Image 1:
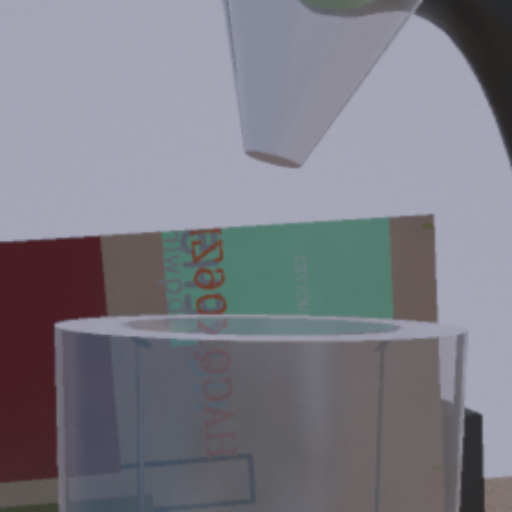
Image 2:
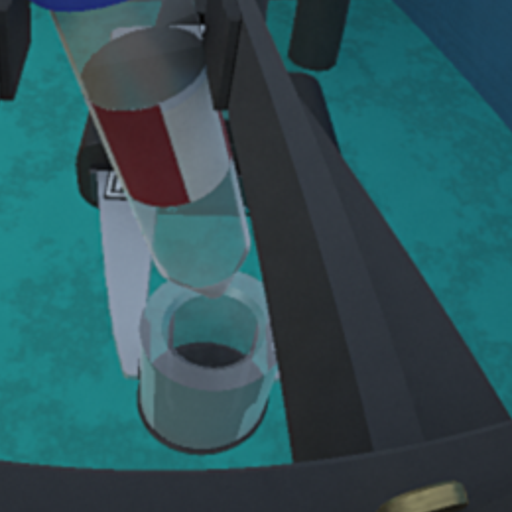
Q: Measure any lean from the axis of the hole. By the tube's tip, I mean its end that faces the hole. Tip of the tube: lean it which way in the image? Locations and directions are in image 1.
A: Right

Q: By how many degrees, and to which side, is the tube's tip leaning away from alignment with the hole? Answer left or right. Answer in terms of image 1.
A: 13 degrees, left

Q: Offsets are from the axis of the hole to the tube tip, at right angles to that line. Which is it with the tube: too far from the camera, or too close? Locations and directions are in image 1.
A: Too close to the camera, 1.5 mm.

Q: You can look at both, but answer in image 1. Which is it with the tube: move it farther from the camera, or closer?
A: Move it farther from the camera, 1.5 mm.

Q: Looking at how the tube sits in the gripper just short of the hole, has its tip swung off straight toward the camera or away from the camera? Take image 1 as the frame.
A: Its tip has swung 4° toward the camera.

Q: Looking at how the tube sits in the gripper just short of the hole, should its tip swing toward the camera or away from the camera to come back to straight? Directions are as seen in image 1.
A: Its tip should swing 4° away from the camera.

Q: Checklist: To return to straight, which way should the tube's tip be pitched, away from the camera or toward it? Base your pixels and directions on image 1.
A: The tip should be pitched 4° away from the camera.

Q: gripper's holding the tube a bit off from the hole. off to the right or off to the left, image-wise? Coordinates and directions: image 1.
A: to the right
